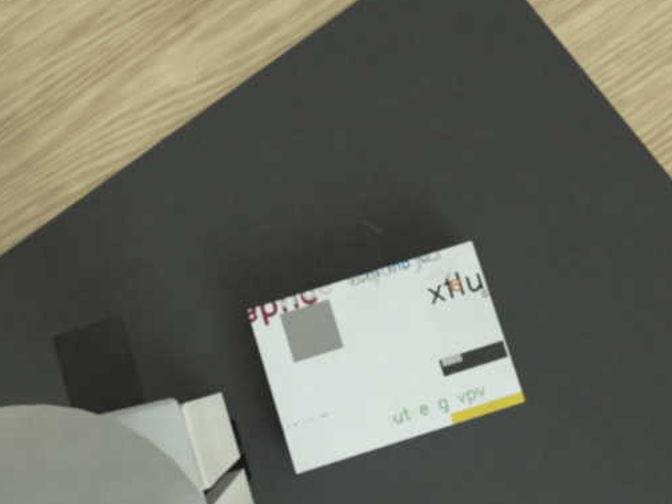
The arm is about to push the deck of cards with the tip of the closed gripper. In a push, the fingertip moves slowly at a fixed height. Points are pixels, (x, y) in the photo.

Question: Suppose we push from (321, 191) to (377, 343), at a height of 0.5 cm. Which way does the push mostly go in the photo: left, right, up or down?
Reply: down

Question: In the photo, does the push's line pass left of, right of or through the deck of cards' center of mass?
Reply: Through it

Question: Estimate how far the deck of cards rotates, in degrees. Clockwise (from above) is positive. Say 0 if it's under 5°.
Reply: 0
